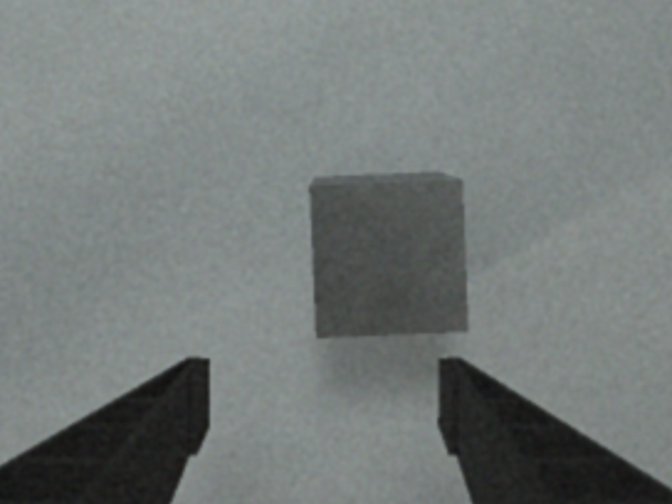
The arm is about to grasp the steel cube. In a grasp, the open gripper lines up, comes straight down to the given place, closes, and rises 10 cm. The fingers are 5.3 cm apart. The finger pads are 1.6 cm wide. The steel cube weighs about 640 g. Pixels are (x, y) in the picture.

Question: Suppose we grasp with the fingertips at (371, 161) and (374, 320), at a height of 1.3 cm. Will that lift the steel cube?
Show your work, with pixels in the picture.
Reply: Way in: clear.
The fingers overlap it by 3.0 cm from their tips.
Width at the pads: 4.3 cm
Once gripped, the pads press on it head-on.
Weight: about 640 g
Center of mass: (383, 246), 0.3 cm horizontally from the middle of where it's gripped
The pads can hold that.
Answer: Yes
